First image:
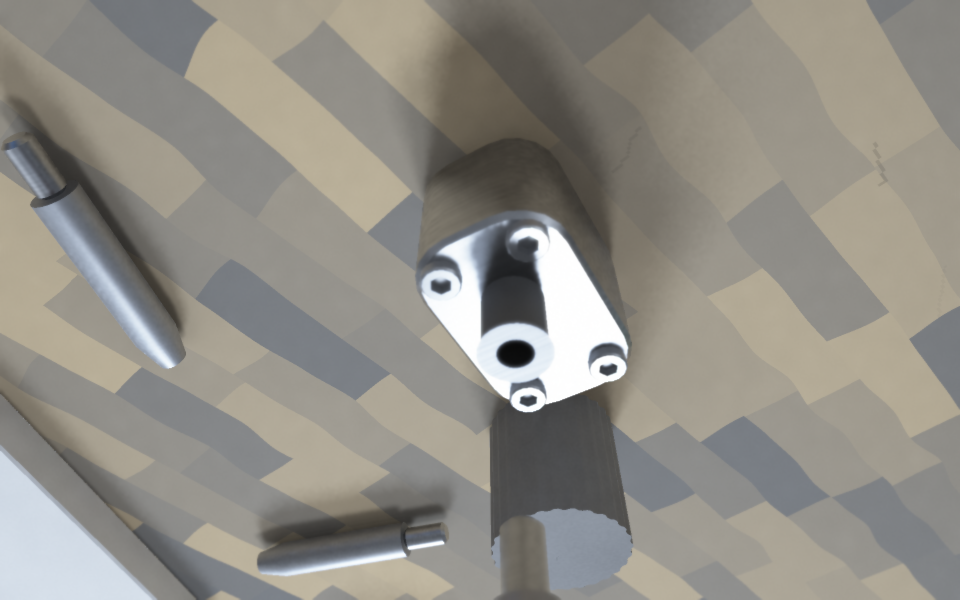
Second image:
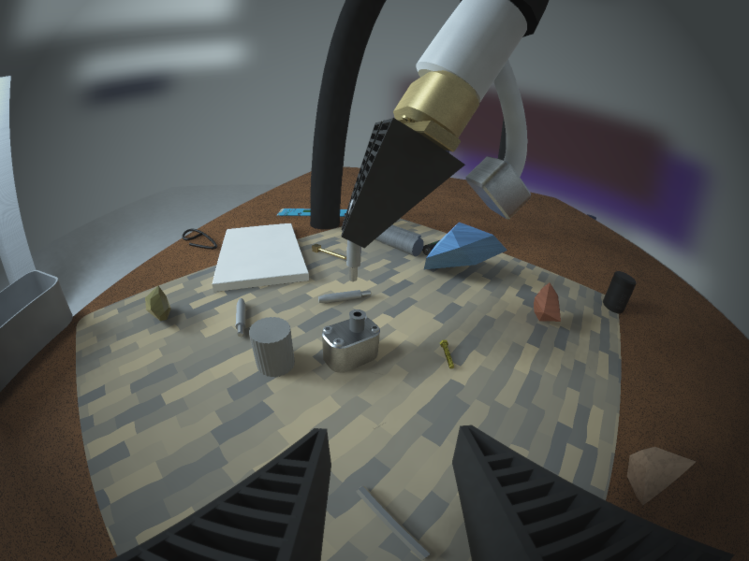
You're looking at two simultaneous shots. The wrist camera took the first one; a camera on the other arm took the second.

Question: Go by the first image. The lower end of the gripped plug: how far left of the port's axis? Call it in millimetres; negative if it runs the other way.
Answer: 0
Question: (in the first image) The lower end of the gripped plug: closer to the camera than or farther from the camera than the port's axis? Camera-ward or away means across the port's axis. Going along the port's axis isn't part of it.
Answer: farther
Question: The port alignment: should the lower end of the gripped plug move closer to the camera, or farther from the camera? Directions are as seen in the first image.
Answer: closer
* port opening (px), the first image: [515, 353]
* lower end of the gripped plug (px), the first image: [522, 524]
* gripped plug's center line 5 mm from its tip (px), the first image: [523, 561]
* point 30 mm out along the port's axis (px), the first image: [525, 531]
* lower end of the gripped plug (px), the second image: [352, 280]
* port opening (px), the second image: [357, 314]
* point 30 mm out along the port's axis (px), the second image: [359, 275]
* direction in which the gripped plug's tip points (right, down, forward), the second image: [-0.07, 0.87, 0.48]
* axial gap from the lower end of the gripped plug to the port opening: 26 mm
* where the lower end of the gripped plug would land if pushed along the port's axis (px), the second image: [351, 314]
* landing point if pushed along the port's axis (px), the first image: [514, 374]
